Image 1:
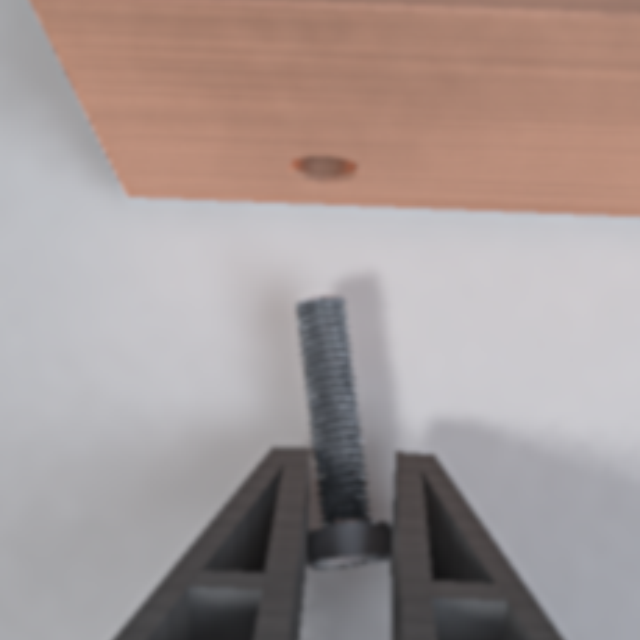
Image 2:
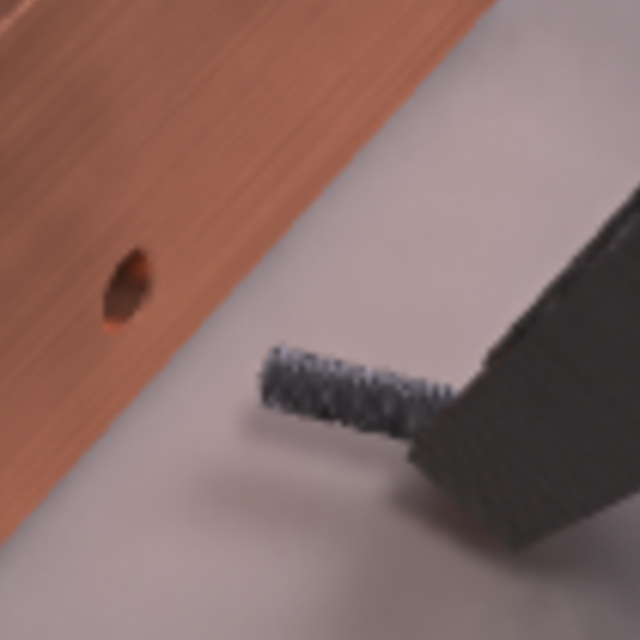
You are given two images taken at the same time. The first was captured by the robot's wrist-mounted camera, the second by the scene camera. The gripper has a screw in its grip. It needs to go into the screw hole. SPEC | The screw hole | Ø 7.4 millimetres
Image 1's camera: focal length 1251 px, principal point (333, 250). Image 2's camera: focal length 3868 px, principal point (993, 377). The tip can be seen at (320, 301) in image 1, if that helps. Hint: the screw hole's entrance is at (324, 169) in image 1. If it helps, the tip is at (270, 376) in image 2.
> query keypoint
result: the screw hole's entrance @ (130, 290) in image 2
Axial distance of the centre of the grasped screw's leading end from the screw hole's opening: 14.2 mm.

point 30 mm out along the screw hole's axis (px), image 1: (310, 436)
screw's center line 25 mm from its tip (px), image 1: (347, 527)
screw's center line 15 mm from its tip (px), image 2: (427, 413)
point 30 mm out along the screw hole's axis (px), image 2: (418, 400)
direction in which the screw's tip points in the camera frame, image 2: [-0.96, -0.22, 0.17]
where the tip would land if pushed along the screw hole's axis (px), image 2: (136, 325)
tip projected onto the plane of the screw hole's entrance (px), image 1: (326, 183)
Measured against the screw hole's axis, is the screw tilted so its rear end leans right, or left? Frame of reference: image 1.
right
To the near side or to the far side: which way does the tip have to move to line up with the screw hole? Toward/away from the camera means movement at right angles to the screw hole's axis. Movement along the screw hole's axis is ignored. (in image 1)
near side
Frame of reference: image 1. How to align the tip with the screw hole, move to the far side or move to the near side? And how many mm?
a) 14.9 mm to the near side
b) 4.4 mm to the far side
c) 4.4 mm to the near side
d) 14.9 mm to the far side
c
